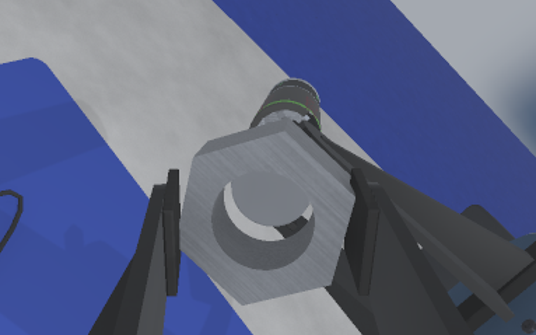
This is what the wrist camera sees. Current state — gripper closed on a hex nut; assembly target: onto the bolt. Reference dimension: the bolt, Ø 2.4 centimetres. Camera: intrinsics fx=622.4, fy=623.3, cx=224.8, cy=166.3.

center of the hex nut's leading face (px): [268, 197]
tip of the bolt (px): [271, 188]
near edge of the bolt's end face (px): [280, 151]
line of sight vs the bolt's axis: 16°
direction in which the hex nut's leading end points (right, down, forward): [0.14, -0.23, 0.96]
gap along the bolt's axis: 9.6 mm
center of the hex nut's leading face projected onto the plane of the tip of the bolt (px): [271, 188]
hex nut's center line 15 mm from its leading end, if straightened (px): [264, 214]
